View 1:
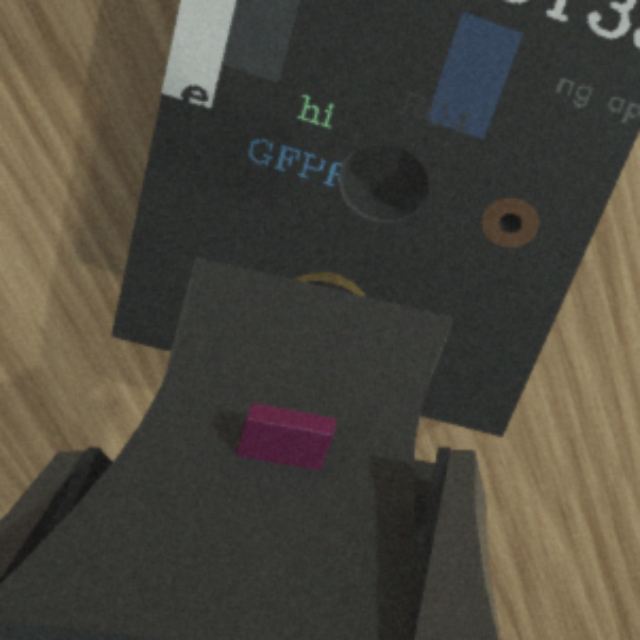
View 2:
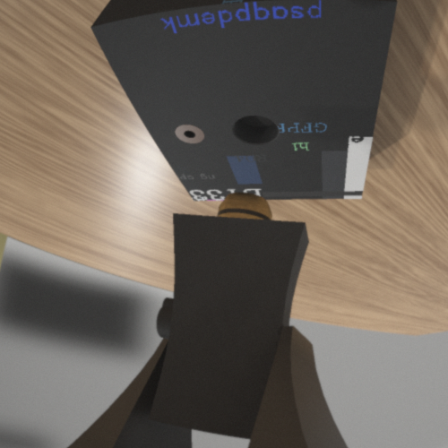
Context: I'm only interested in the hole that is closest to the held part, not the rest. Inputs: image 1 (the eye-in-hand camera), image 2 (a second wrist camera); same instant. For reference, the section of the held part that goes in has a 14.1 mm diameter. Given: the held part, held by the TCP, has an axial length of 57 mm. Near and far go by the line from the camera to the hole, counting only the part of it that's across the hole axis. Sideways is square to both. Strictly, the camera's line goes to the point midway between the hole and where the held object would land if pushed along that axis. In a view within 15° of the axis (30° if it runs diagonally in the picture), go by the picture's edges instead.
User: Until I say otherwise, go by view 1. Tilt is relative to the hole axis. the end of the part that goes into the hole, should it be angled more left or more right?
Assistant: right

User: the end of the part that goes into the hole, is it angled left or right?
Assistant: left

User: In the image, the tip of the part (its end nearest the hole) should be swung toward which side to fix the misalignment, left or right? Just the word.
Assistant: right

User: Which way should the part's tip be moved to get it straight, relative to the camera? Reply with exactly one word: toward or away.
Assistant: toward

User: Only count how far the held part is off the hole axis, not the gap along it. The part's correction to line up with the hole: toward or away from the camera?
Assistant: Toward

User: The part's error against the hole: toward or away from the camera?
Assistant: Away

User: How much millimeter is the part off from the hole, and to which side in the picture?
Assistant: 1.0 mm to the left

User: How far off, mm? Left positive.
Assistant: 1.0 mm
